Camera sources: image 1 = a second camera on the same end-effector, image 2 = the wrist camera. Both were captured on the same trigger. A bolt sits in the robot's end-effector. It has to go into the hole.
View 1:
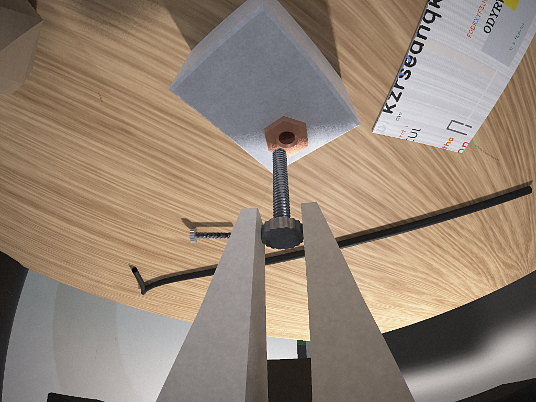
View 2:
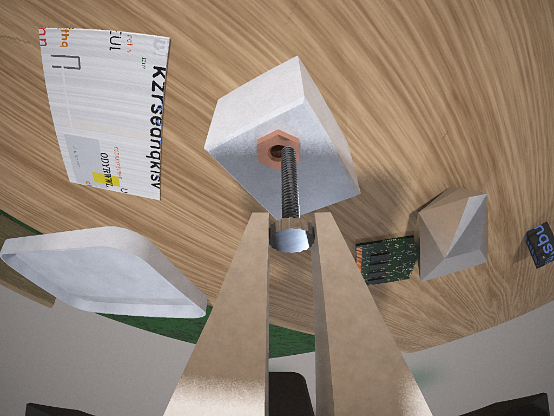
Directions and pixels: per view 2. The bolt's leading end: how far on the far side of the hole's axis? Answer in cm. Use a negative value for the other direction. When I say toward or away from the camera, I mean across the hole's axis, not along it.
-0.25
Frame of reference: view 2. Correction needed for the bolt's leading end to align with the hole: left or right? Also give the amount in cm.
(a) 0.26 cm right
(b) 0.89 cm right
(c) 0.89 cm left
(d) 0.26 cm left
d
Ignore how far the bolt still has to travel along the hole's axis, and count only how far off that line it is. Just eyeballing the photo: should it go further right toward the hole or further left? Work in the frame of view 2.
It should go further left.
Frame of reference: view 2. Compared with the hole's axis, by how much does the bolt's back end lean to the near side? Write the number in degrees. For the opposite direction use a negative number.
0
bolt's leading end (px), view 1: [279, 152]
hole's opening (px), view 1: [287, 139]
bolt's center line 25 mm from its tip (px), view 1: [282, 228]
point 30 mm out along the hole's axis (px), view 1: [293, 232]
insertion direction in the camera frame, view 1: [0.00, -0.79, 0.62]
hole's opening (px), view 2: [278, 153]
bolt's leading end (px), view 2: [288, 151]
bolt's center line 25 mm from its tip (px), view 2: [291, 230]
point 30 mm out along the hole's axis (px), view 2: [279, 248]
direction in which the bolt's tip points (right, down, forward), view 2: [0.00, -0.79, 0.62]
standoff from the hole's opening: 0.22 cm
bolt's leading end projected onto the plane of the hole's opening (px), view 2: [288, 146]
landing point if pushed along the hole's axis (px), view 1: [279, 147]
